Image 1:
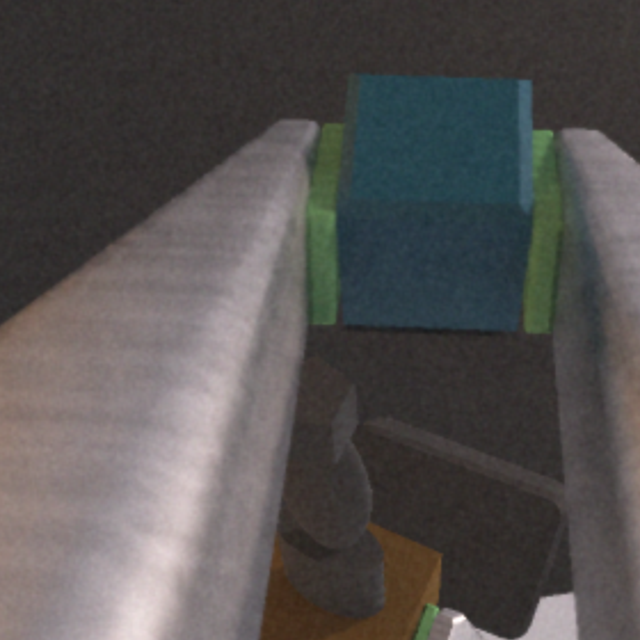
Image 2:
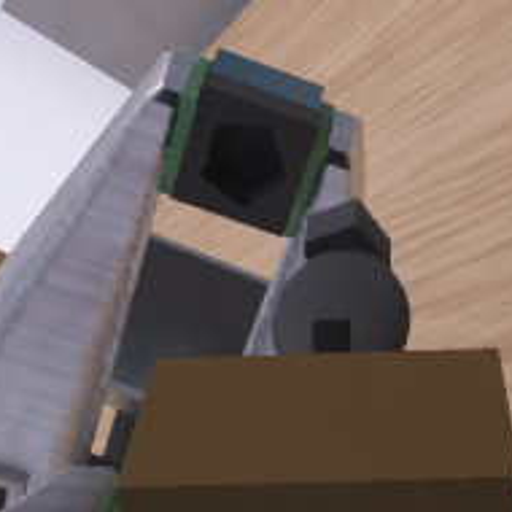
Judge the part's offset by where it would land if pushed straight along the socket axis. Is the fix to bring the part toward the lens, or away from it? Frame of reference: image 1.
Toward the lens, 2.4 mm.
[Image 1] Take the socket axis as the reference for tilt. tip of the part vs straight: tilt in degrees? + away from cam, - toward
+2.2°
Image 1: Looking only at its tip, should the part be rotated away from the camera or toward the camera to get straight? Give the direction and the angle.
Toward the camera, 2.2°
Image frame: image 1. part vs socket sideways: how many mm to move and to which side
11.9 mm, right
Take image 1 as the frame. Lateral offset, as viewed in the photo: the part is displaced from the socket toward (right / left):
Left
